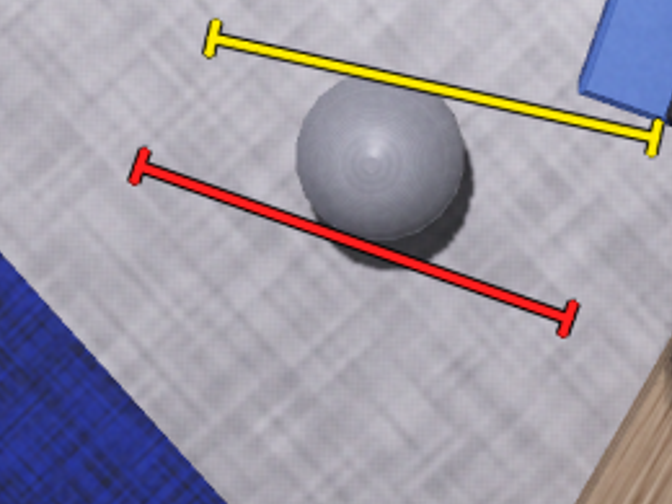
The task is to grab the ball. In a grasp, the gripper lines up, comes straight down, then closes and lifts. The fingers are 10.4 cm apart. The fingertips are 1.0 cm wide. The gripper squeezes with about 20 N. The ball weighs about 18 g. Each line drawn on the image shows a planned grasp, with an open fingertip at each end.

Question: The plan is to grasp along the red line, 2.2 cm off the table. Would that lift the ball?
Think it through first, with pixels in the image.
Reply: Open fingertips: (139, 166) and (568, 318)
Way in: clear.
The fingers overlap it by 0.9 cm from their tips.
They meet a corner or a slope.
That's too steep for friction to hold.
Answer: No
